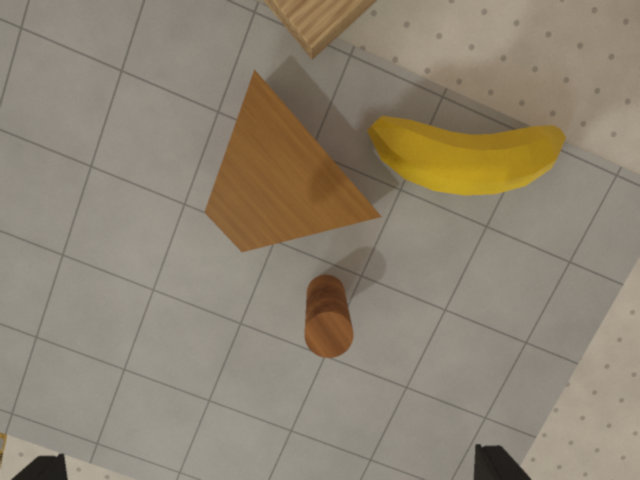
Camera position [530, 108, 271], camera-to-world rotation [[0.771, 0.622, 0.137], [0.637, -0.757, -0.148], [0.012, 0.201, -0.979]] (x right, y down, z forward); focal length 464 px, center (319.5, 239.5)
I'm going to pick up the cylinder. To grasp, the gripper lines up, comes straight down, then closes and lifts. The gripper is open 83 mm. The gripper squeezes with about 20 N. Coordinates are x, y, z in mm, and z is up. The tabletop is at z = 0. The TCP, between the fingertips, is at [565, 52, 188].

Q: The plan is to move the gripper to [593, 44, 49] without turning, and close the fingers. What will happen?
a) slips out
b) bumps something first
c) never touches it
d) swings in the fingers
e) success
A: e
